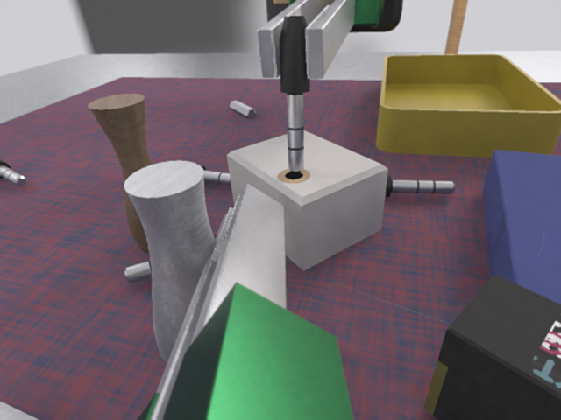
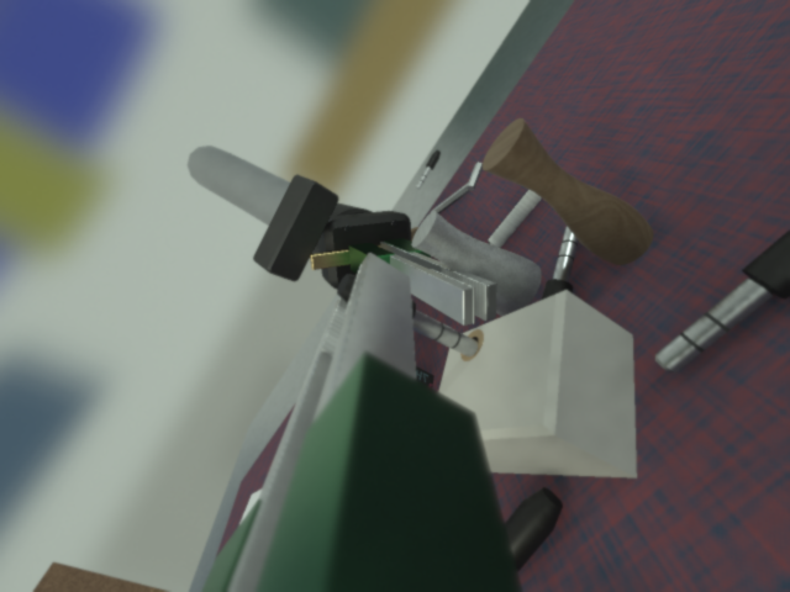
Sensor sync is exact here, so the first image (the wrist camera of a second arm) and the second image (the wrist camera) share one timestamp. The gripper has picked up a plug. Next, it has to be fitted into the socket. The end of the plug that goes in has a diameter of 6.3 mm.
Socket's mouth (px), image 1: [294, 175]
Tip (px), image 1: [295, 170]
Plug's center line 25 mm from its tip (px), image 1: [295, 105]
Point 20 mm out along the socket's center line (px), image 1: [291, 125]
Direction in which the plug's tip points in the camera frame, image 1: [0.03, 0.90, 0.43]
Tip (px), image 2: [473, 349]
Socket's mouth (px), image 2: [472, 345]
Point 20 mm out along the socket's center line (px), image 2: [427, 320]
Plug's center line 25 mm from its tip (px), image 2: [418, 321]
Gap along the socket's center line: 0 mm
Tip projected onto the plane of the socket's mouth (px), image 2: [474, 349]
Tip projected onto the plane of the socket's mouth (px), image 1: [295, 171]

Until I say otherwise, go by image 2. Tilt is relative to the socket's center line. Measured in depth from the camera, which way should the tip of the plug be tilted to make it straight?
Toward the camera

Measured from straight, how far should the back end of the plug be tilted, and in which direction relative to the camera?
7.4°, away from the camera

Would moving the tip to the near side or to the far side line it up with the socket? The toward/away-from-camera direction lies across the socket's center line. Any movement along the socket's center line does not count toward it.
Far side

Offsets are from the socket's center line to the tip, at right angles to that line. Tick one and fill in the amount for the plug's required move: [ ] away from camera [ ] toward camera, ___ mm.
Away from camera, 3 mm
